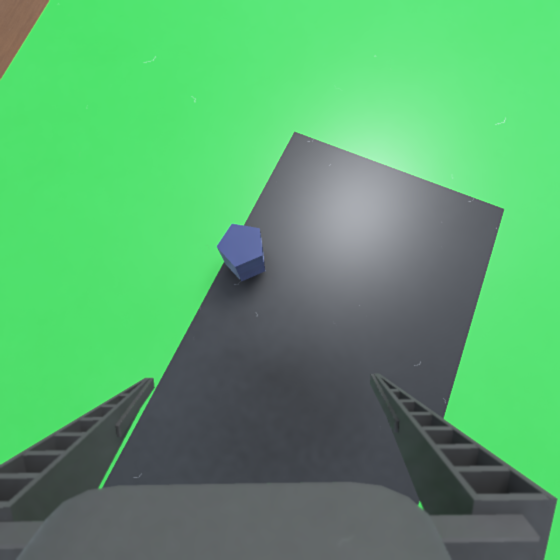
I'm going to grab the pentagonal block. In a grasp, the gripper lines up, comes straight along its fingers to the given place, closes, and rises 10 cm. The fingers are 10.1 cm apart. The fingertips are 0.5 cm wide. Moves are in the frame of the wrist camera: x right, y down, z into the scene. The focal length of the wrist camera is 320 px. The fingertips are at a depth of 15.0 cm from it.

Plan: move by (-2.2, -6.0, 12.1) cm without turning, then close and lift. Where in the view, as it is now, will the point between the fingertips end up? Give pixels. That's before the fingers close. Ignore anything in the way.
(243, 265)

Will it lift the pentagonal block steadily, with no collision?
Yes.

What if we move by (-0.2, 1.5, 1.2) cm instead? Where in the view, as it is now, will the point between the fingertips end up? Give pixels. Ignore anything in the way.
(259, 402)

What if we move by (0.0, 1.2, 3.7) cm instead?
(265, 381)
